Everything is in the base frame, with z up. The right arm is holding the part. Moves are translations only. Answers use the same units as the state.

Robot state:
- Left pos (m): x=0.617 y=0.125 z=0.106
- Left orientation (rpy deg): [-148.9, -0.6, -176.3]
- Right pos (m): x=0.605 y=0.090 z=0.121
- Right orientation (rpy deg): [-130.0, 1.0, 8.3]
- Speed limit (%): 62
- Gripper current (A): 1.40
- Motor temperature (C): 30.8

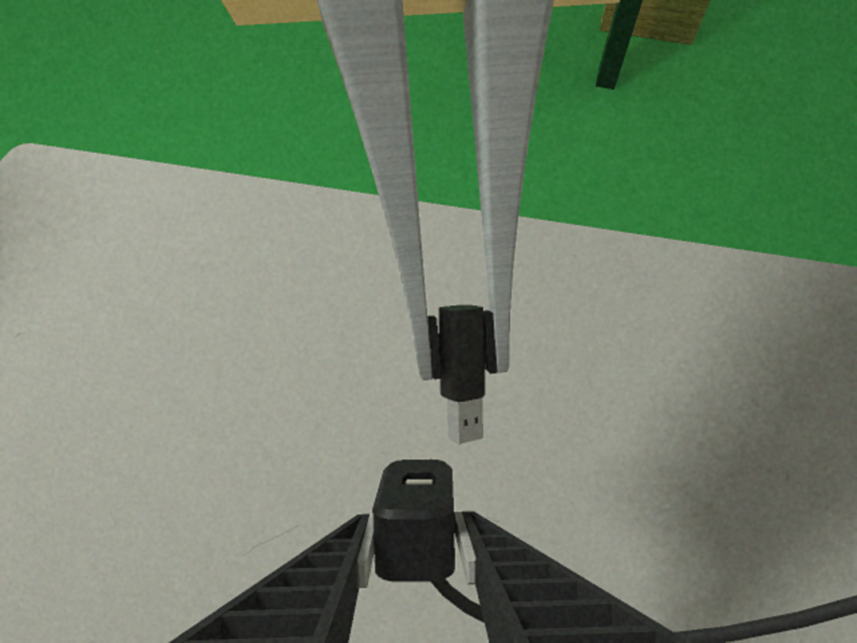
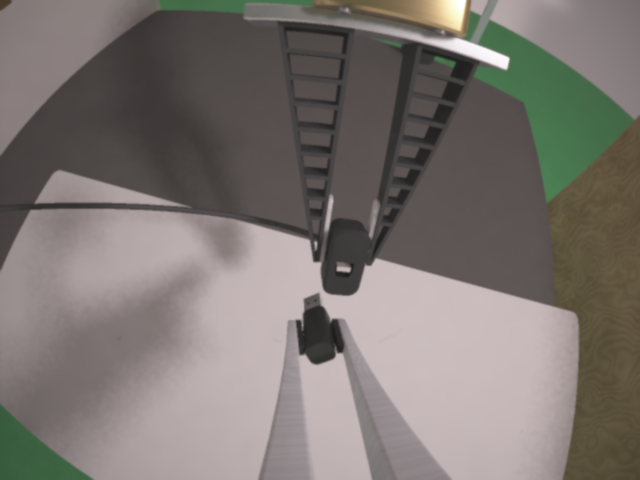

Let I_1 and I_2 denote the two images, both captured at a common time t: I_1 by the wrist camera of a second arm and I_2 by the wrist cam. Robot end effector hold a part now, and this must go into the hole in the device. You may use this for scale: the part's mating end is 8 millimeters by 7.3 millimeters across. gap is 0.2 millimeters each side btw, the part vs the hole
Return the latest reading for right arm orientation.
[-130.0, 1.0, 8.3]
